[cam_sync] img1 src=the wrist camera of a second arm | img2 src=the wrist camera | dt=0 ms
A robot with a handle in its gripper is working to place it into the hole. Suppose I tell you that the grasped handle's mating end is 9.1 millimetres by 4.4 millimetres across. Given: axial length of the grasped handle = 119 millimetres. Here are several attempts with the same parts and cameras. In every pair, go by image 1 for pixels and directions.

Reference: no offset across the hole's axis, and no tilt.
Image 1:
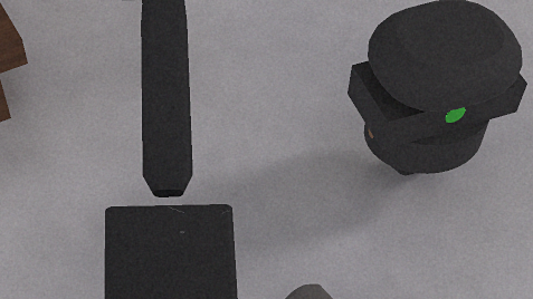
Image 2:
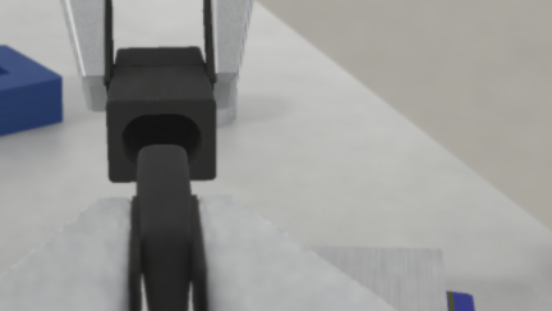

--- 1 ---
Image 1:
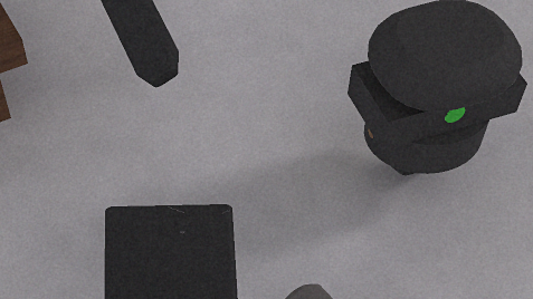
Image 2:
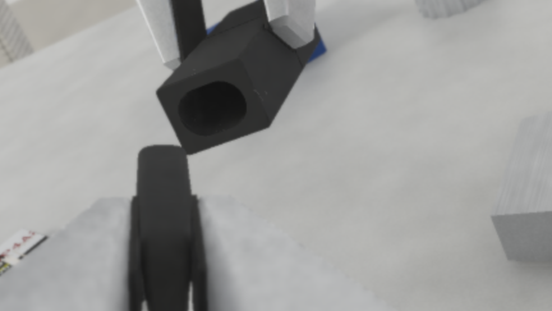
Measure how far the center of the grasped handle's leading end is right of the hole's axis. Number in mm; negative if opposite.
0.0

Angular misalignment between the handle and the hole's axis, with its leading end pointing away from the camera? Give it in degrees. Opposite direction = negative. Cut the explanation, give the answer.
0

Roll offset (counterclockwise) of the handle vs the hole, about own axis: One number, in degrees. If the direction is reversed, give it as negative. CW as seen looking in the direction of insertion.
-24

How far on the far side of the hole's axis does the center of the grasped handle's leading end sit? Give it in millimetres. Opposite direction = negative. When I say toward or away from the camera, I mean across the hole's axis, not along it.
-3.2

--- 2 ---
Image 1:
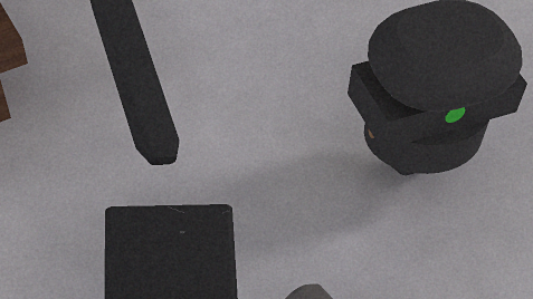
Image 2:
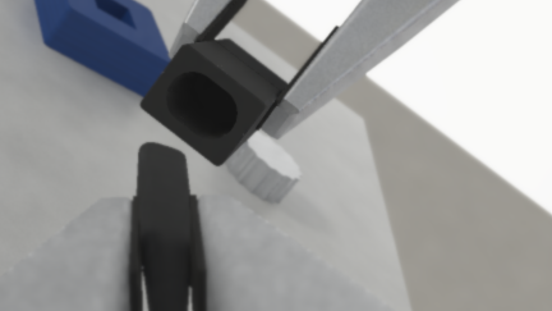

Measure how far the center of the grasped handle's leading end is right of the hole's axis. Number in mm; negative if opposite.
-0.8

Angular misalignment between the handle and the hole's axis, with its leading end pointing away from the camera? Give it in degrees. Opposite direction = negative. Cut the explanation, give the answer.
+1

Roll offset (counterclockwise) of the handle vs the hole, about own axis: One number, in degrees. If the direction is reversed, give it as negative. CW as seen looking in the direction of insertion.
+18

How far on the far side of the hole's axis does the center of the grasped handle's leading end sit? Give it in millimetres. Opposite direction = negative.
+8.2

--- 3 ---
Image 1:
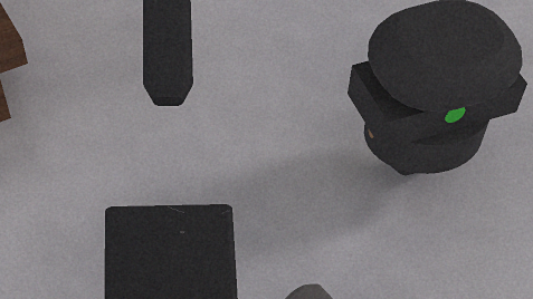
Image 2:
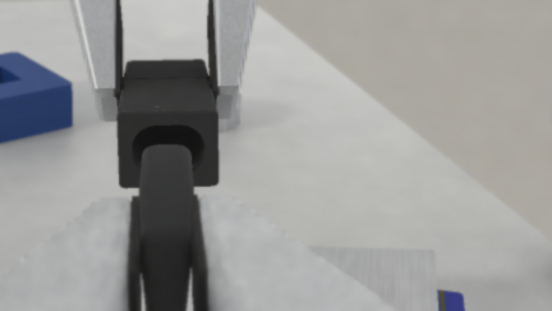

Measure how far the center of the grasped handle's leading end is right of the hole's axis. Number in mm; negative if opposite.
+0.4

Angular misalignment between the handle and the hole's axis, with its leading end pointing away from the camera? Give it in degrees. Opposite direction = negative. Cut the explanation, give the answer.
0

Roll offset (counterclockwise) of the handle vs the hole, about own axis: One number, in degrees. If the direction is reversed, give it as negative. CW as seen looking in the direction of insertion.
0

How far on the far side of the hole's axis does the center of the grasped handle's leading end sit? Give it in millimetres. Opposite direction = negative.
-6.0

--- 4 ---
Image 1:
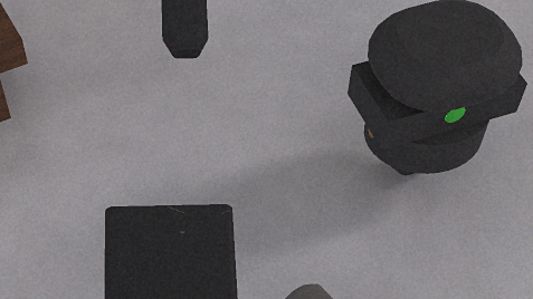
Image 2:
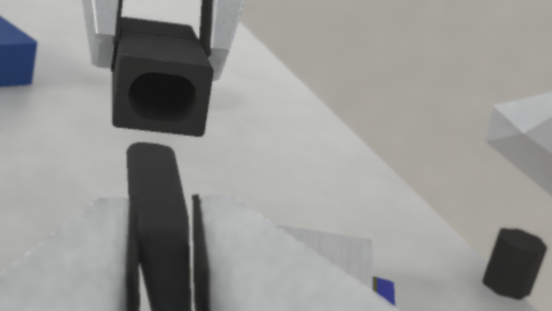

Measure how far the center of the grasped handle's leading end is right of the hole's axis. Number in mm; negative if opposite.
+4.1

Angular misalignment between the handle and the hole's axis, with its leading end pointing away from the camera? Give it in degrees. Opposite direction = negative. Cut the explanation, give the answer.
0

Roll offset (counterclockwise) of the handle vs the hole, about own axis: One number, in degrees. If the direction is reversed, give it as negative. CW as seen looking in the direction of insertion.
0

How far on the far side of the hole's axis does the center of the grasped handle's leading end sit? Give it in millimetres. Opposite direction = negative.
+1.7
